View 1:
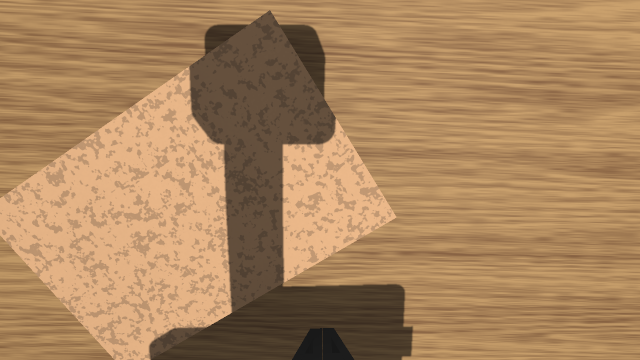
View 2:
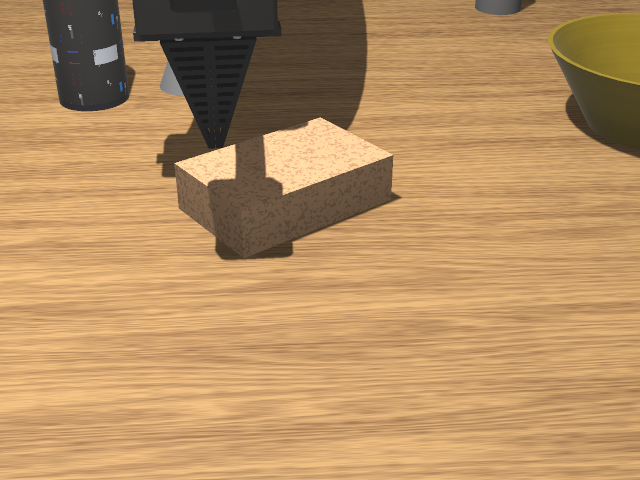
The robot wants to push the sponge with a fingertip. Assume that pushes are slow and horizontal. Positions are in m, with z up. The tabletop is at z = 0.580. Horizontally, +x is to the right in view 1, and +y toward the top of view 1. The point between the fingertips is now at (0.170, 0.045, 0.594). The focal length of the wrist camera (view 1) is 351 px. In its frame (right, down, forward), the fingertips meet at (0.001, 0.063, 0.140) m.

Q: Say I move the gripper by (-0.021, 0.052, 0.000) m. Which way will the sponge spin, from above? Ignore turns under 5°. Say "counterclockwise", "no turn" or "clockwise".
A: counterclockwise

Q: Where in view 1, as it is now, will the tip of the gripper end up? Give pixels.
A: (265, 217)

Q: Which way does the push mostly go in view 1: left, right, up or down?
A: up

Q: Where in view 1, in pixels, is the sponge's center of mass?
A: (204, 200)
